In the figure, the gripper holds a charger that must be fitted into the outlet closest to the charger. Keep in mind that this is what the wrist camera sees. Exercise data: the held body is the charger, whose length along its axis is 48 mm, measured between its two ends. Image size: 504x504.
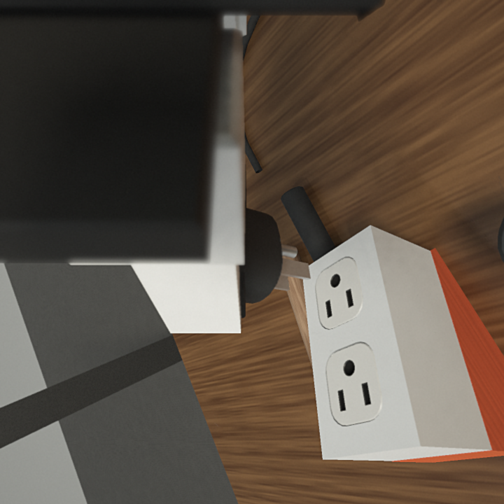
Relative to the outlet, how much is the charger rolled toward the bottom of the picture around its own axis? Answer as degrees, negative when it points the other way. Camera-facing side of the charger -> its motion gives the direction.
3
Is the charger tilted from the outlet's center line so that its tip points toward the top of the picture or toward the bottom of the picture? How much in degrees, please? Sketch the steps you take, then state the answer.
Tip at (296,265)
20 mm back along its center line: (256,257)
If it were straight, that would be at (255,252)
The difference has a component of 4.6 px toward the bottom of the picture
At about 2.65 px/mm, that's 4.6 / 2.65 = 1.7 mm
Its tail end leans asin(1.7 / 20) = 5° that way, so its tip points toward the top of the picture
So: 5° up
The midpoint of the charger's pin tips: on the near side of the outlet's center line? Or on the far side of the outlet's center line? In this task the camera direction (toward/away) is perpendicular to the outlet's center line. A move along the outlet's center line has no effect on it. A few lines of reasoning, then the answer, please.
Tip at (296,265), outlet at (337,292)
Gap along the axis ≈ 25.5 mm
Pushed straight in, it lands at (342,280)
Its miss has a component of 1.5 px to the near side
Scale that way ≈ 1.59 px/mm
Offset = 1.5 / 1.59 = 0.9 mm
So: near side
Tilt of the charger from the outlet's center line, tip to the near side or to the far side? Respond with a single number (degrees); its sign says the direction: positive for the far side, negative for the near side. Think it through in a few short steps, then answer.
If it were straight, the charger would be seen about 55° from end-on
It's seen about 50° from end-on
Its tail end leans 55 - 50 = 5° to the near side, so its tip points to the far side
So: 5
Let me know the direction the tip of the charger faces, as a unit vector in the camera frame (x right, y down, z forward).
[0.82, 0.17, 0.55]
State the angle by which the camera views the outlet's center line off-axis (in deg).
48
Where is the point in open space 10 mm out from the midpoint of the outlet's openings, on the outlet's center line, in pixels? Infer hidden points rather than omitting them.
(319,287)
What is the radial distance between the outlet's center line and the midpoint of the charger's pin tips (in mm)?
5.8
